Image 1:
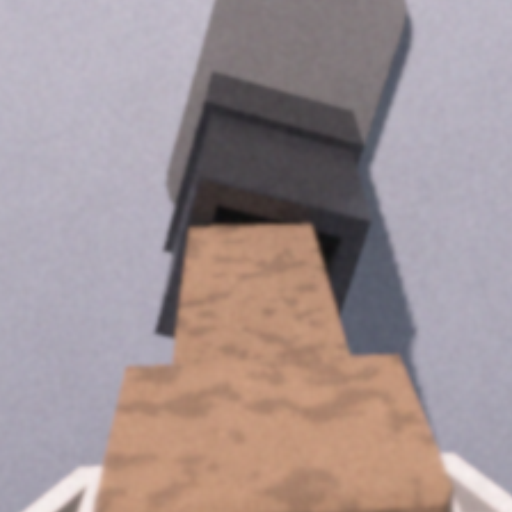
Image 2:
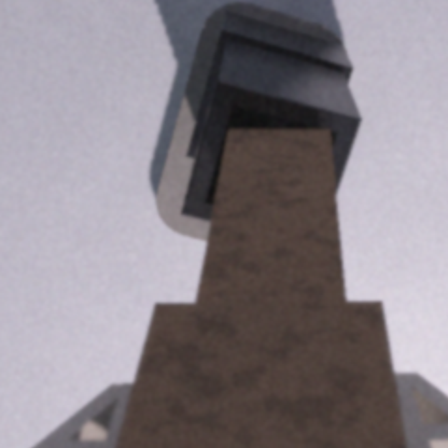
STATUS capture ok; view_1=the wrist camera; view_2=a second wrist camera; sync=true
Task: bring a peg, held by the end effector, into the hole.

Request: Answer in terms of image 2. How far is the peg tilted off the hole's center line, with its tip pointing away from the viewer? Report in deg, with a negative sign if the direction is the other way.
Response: -5
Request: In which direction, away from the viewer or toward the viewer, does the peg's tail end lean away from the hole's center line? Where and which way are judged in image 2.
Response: Away
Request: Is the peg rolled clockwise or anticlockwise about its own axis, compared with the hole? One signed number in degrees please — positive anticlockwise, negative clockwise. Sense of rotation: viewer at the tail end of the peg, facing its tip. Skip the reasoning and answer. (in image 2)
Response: 16
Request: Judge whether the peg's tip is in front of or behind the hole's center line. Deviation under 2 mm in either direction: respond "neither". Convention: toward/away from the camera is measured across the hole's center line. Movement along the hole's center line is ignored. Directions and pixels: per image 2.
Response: neither
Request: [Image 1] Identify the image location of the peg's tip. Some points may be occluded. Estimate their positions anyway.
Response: x=251, y=282
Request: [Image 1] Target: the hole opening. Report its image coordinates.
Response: x=262, y=278
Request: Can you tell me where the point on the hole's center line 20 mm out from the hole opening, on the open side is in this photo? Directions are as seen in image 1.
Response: x=261, y=330
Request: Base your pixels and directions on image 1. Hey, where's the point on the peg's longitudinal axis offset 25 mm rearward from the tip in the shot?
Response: x=255, y=336
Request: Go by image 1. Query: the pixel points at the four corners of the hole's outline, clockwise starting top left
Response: x=216, y=204, x=342, y=237, x=305, y=349, x=182, y=320
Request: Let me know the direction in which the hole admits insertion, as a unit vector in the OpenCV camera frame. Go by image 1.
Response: [-0.10, -0.29, 0.95]
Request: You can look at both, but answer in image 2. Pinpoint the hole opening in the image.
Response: x=270, y=168
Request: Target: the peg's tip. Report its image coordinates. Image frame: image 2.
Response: x=279, y=174
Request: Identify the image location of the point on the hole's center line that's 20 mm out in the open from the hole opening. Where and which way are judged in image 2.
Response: x=271, y=204
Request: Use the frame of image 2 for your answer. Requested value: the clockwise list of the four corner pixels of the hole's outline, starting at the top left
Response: x=233, y=103, x=337, y=132, x=306, y=228, x=204, y=202
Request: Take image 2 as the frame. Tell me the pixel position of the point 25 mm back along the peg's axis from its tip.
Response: x=277, y=234
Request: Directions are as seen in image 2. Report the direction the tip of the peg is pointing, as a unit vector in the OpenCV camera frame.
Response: [-0.06, -0.37, 0.93]
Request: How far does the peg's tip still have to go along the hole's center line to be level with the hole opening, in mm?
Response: 2.8 mm
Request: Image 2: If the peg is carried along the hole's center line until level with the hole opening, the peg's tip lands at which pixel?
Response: x=279, y=170
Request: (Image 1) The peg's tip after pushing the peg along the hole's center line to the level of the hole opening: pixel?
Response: x=251, y=276
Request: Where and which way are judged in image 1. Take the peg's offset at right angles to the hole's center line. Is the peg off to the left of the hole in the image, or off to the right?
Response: It's off to the left.
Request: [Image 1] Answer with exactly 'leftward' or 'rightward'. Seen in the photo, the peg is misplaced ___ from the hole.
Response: leftward
